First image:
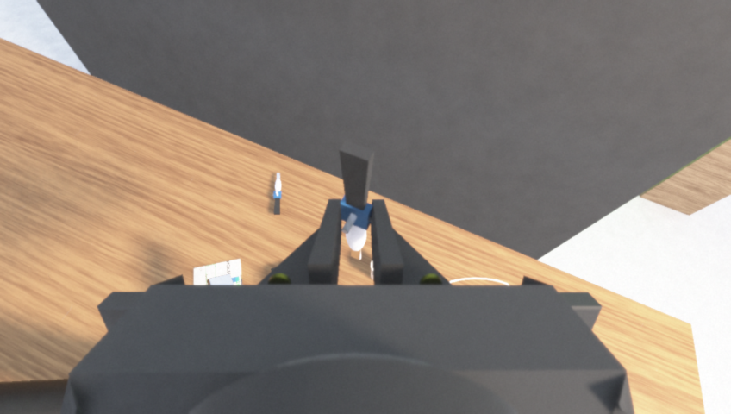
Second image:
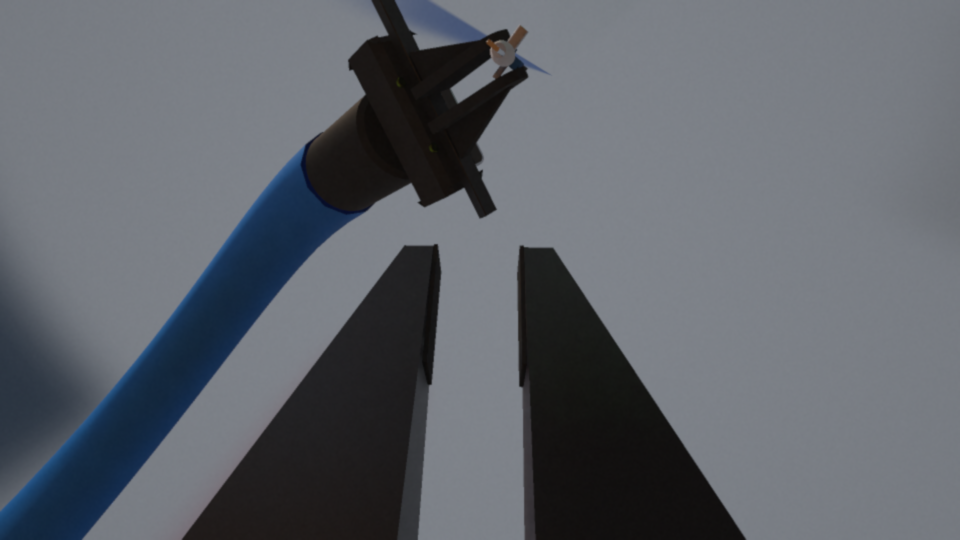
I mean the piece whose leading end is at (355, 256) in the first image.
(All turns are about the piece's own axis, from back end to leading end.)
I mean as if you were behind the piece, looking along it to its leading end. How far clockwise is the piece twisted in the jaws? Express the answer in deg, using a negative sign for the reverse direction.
25
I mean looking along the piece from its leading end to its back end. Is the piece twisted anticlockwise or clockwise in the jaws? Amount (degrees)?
25 deg anticlockwise
